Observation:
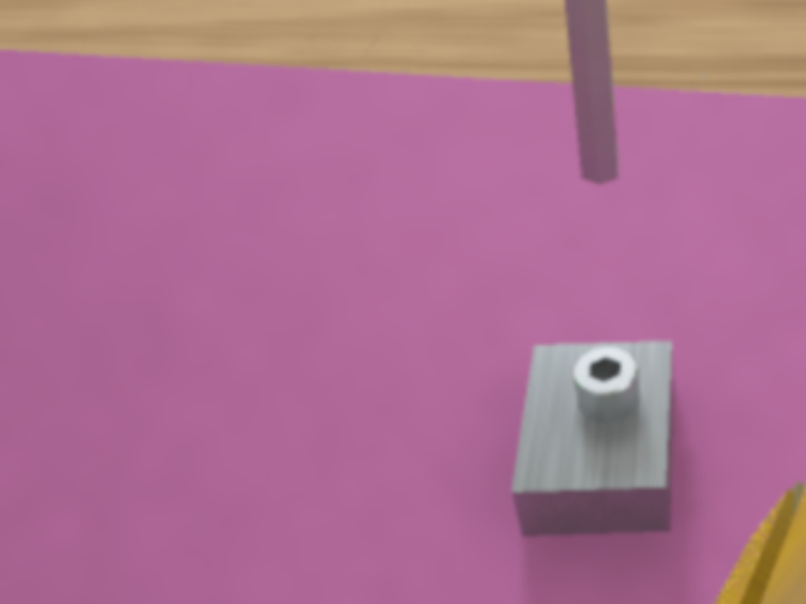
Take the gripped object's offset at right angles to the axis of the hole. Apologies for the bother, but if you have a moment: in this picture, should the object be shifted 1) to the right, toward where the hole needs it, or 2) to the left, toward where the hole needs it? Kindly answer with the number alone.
2
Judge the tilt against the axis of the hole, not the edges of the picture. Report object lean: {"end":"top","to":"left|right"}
{"end":"top","to":"right"}
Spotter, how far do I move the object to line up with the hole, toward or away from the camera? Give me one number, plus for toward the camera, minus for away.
-1 mm
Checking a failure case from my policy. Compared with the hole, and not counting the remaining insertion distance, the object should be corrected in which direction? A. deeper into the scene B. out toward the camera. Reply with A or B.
A
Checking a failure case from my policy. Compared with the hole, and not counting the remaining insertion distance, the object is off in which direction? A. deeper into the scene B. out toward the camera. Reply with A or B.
B
